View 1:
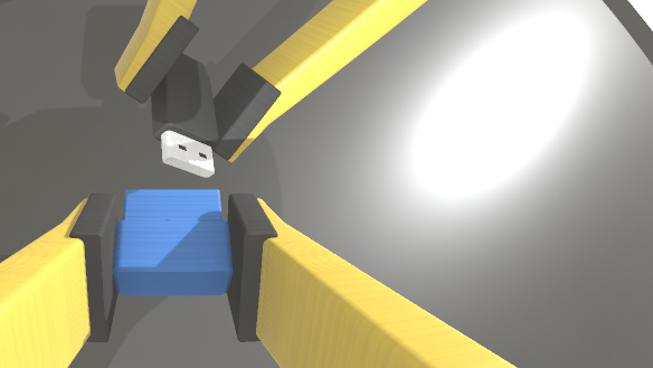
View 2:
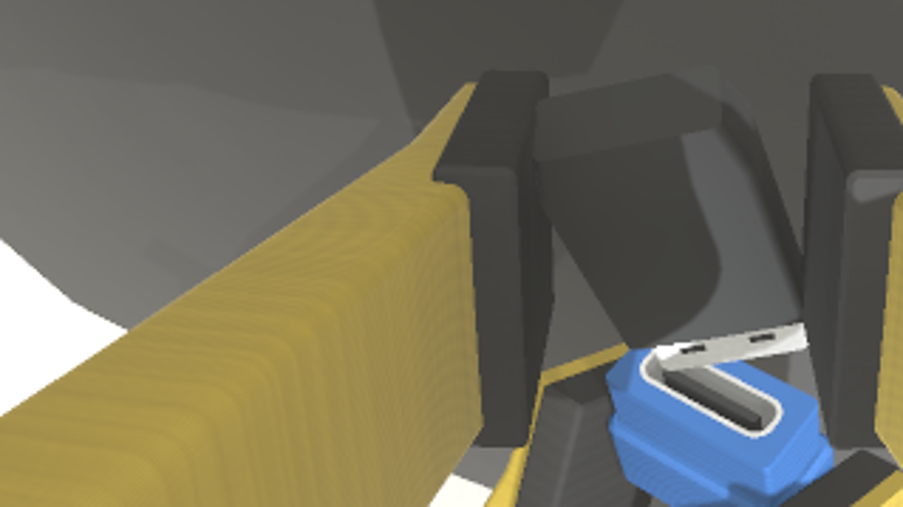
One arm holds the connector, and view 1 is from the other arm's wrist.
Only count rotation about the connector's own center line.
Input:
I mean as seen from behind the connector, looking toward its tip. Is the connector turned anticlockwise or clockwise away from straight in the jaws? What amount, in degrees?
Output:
Anticlockwise, 1.6°

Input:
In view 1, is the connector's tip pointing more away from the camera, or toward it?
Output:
Toward
